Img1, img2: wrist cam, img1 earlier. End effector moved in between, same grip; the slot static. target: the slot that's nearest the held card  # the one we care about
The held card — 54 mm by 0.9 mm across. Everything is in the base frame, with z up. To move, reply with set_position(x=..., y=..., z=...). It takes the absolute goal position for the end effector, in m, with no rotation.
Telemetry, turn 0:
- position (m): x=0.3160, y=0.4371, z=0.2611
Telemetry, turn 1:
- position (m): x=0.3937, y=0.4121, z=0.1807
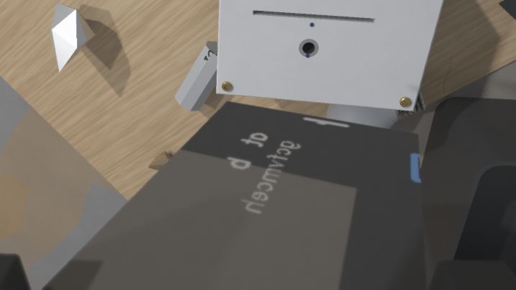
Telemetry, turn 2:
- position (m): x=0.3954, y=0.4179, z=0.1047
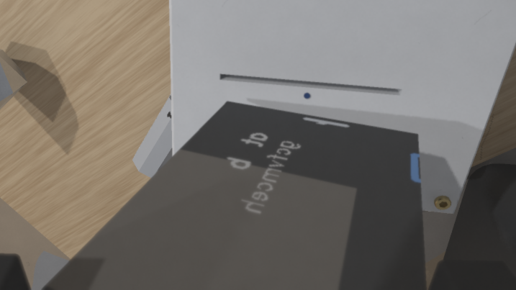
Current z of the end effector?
0.1047 m
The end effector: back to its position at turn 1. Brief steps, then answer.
Now at x=0.3954, y=0.4179, z=0.1047
Move by x=-0.0017, y=-0.0058, z=0.0760
x: 0.3954 - 0.0017 = 0.3937
y: 0.4179 - 0.0058 = 0.4121
z: 0.1047 + 0.0760 = 0.1807
=> set_position(x=0.3937, y=0.4121, z=0.1807)
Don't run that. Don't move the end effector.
set_position(x=0.3954, y=0.4179, z=0.1047)
